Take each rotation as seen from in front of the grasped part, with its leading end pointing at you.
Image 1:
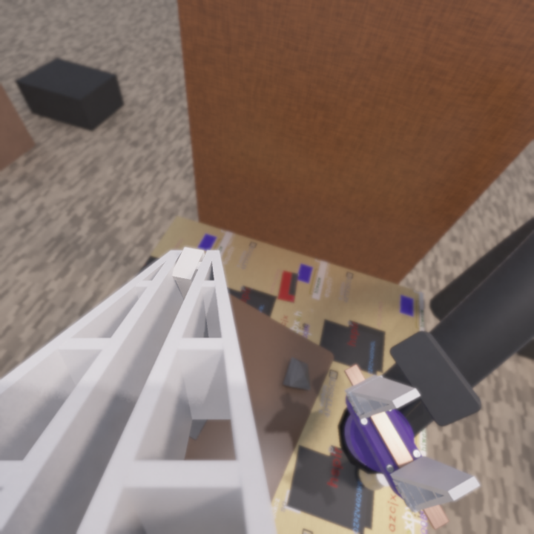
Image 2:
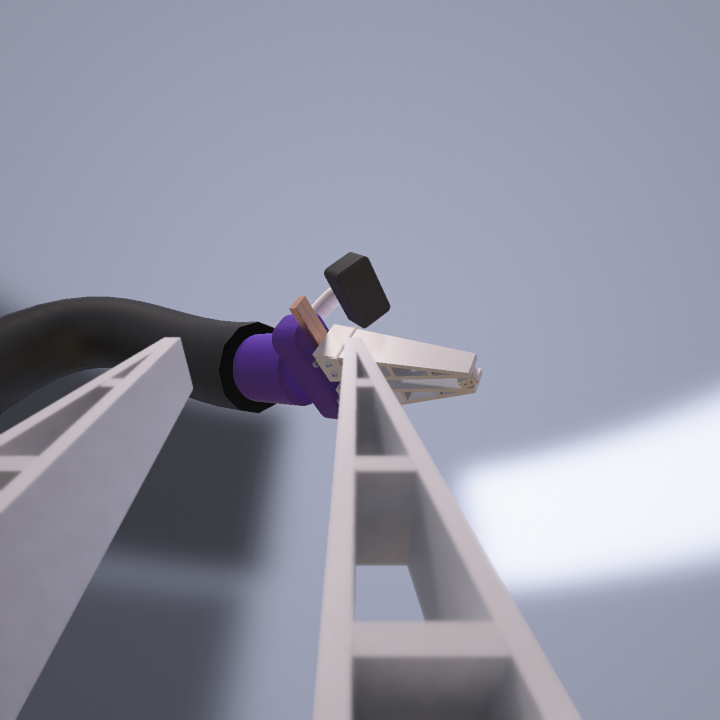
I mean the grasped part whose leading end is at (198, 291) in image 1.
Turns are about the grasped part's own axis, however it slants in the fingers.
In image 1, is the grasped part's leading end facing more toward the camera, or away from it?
away

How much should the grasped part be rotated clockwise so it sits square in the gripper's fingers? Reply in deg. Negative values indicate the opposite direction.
13
